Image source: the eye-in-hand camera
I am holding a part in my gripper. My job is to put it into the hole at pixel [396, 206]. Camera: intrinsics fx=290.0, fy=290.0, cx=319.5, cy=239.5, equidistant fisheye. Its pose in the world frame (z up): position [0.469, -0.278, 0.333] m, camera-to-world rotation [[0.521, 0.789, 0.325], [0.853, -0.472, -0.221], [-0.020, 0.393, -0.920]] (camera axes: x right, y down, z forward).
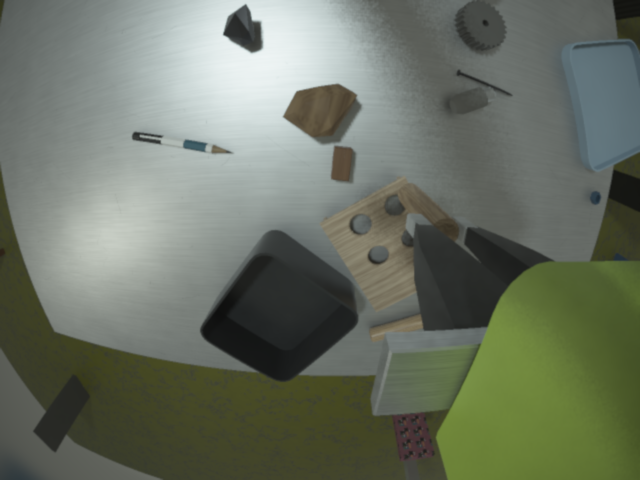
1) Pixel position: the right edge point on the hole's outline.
(407, 206)
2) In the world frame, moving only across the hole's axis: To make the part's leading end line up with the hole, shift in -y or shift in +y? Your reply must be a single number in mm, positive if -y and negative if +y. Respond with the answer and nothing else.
10.8
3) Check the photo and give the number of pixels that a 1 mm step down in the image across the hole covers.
1.1
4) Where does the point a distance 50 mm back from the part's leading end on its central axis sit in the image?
(429, 216)
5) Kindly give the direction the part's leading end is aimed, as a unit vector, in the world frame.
[-0.03, 0.02, -1.00]
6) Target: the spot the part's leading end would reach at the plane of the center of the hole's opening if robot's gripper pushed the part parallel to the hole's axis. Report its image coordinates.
(397, 183)
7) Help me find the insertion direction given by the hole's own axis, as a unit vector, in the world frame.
[0.00, 0.00, -1.00]
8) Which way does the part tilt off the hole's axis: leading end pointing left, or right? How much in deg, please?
Right, 0.1°
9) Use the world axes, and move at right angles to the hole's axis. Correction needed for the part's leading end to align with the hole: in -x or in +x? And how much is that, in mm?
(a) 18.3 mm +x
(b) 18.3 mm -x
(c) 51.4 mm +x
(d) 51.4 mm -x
a
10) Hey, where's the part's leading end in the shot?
(408, 193)
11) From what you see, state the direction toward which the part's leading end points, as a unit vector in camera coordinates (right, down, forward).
[0.02, -0.43, 0.90]
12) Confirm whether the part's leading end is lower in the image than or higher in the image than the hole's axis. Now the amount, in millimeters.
Higher, 21.2 mm
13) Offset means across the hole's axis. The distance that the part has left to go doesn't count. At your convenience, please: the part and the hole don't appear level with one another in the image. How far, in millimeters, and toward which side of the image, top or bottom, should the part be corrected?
Toward the bottom, 21.2 mm
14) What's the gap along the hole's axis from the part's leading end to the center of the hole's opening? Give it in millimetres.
Can't tell exactly at this size: probably 20 to 48 mm. A closer look would help.
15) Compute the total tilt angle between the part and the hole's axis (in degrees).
2.2°
